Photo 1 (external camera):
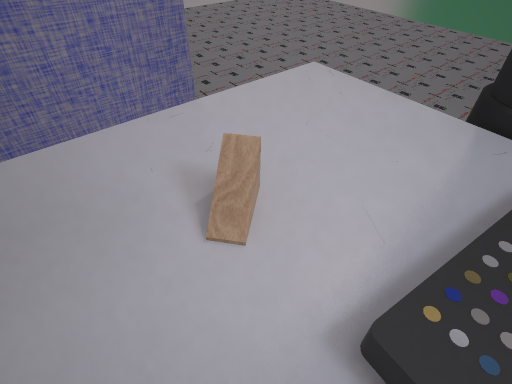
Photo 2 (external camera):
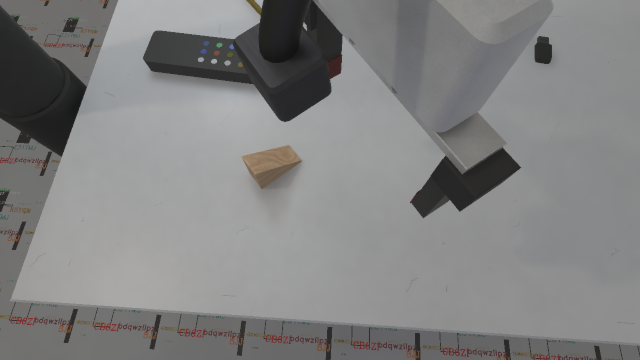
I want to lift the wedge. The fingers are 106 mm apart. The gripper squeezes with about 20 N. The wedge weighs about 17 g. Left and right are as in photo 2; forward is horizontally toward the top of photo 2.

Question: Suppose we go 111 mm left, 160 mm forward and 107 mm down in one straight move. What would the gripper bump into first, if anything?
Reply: Nothing
